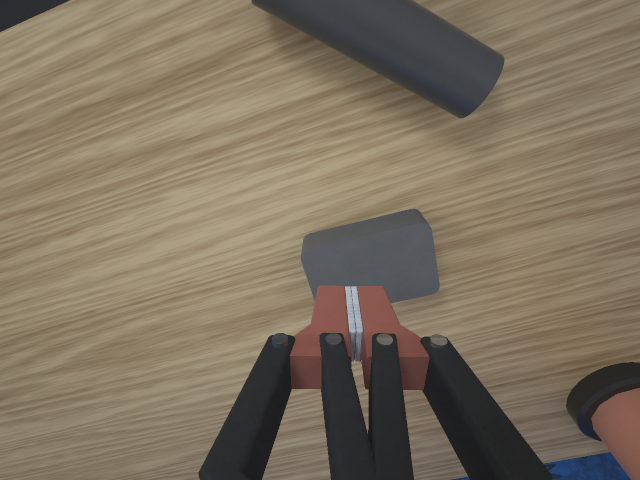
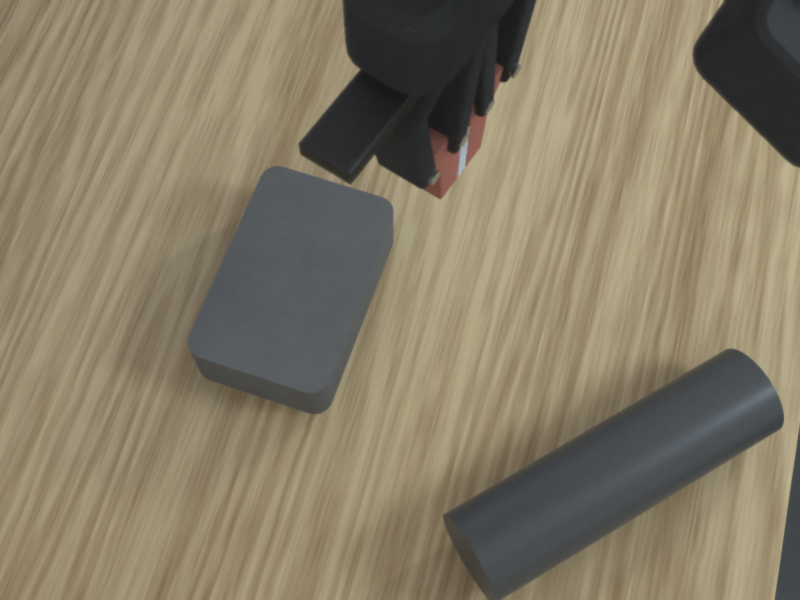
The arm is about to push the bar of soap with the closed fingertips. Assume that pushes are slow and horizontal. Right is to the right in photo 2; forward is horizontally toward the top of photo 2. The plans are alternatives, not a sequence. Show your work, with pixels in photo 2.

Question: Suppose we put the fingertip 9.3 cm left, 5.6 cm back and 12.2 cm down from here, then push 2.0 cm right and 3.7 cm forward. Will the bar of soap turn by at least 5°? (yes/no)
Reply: Center of mass: (295, 288)
Path: (202, 438) to (256, 351)
The line of the push goes through the center of mass.
That leaves almost no lever to turn it.
Answer: no

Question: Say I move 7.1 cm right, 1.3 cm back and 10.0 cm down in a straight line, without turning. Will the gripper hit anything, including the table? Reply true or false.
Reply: Path of the gripper's tip: (444, 162) to (613, 320)
Height above the table: 13.3 cm to 3.3 cm
Nothing is in the way.
Answer: false

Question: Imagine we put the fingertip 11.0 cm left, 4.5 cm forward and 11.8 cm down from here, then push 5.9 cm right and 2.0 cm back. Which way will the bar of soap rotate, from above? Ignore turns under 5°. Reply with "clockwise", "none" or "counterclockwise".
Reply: Center of mass: (295, 288)
Path: (176, 211) to (312, 254)
Looking along the push, its line passes 1.6 cm left of the center of mass.
Pushing on the left turns it clockwise.
Answer: clockwise

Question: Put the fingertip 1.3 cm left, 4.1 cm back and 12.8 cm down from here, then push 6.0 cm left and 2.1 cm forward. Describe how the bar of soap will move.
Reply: Center of mass: (295, 288)
Path: (401, 407) to (258, 360)
Looking along the push, its line passes 3.3 cm left of the center of mass.
Pushing on the left turns it clockwise.
Answer: It slides, and turns clockwise by about 35° (seen from above).

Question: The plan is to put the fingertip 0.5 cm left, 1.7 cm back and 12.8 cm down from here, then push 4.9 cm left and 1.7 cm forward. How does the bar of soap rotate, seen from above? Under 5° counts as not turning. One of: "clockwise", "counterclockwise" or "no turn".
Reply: Center of mass: (295, 288)
Path: (420, 353) to (305, 316)
Looking along the push, its line passes 0.8 cm left of the center of mass.
Pushing on the left turns it clockwise.
Answer: clockwise
